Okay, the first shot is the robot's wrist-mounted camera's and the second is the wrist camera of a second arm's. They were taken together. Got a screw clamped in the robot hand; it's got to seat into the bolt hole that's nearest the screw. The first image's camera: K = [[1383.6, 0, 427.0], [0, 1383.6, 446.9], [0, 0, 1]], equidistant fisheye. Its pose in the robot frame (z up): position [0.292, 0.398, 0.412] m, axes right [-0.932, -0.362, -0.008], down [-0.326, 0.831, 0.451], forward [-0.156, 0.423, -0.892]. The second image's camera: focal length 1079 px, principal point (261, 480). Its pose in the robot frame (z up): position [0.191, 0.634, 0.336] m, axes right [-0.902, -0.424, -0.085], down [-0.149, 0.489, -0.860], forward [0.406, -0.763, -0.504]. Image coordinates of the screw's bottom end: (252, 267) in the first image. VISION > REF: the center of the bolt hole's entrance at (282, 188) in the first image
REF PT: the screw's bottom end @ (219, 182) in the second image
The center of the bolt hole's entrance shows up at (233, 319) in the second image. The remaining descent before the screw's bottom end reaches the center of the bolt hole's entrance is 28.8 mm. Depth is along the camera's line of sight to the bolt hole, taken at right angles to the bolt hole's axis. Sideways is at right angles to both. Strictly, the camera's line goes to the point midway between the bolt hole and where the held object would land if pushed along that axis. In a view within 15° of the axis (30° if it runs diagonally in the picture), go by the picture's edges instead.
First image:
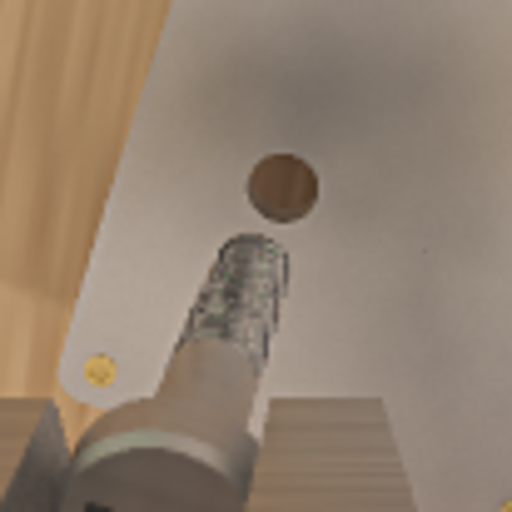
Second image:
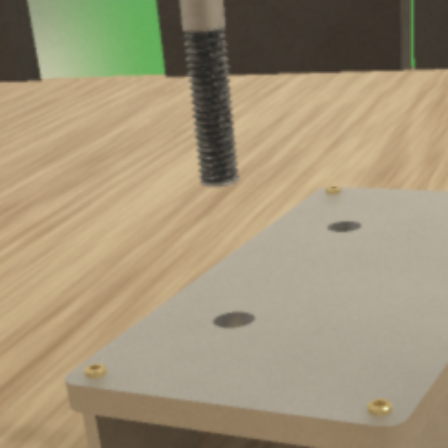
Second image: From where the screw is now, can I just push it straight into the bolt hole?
Yes. It's lined up and straight, so guide it straight in.
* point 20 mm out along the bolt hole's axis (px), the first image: (263, 240)
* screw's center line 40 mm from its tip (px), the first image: (189, 444)
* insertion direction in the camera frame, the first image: [0.01, -0.45, 0.89]
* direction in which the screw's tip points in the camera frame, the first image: [0.01, -0.45, 0.89]
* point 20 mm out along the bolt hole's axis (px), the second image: (224, 226)
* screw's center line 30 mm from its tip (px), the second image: (203, 17)
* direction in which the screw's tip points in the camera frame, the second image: [0.08, 0.86, 0.50]
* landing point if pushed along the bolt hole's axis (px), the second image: (234, 319)
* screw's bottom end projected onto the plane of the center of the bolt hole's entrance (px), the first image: (282, 188)
